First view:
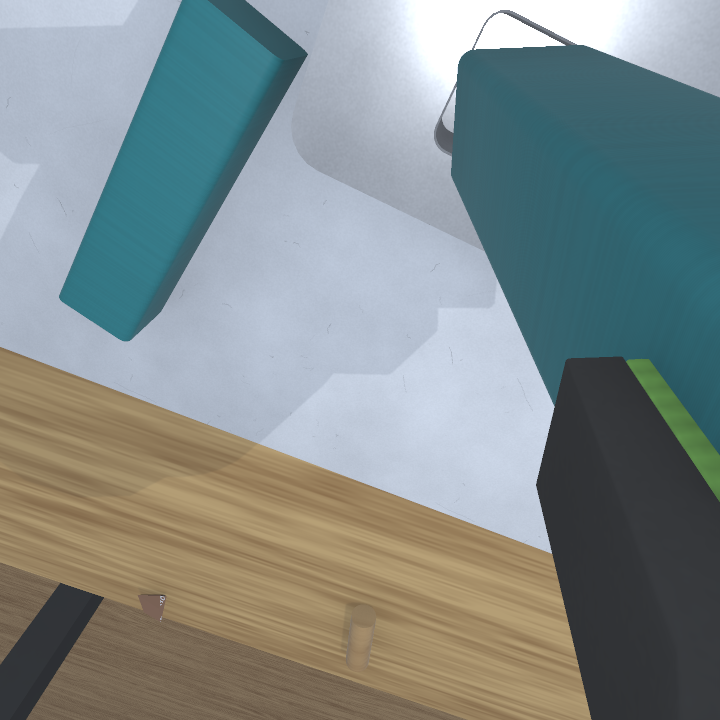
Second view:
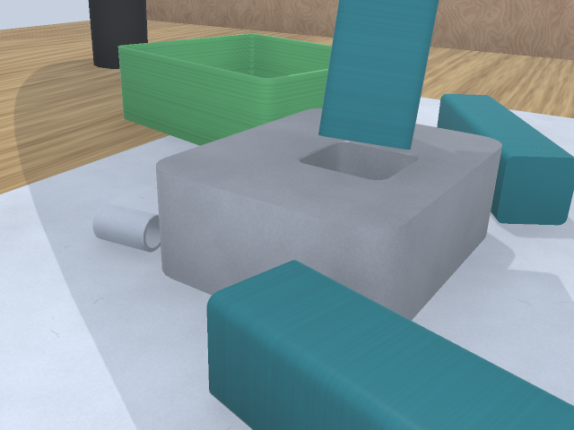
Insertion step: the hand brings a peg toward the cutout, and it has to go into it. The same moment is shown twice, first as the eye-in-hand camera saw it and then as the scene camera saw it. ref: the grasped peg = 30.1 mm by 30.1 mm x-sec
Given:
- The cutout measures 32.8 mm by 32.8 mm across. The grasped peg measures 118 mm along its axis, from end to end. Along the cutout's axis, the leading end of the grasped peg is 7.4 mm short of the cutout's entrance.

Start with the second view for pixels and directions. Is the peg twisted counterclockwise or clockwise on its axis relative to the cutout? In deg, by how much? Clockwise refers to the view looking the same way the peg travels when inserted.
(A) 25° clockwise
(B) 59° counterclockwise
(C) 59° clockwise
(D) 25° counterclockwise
D
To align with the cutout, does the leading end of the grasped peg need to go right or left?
Left
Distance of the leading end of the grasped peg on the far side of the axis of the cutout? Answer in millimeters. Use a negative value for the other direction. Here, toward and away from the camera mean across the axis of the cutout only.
-0.7
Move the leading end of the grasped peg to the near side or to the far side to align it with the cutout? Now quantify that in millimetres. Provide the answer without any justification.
0.7 mm to the far side
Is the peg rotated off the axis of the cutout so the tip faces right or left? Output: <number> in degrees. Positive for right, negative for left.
-5
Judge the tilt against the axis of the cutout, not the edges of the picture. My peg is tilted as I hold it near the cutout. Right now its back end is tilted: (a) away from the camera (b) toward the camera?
a
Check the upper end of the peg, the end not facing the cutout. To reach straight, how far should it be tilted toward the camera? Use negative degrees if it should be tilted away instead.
11°
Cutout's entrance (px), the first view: (519, 108)
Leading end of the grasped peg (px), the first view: (517, 119)
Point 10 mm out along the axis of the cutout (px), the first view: (522, 114)
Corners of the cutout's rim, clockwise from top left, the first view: (494, 5), (620, 70), (540, 198), (429, 143)
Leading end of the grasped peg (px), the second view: (365, 138)
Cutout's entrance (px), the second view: (359, 158)
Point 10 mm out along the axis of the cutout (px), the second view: (361, 130)
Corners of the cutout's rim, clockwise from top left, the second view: (294, 160), (341, 139), (421, 156), (381, 181)
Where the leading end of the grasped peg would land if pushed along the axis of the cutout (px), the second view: (363, 159)
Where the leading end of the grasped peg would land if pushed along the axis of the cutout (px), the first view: (515, 115)
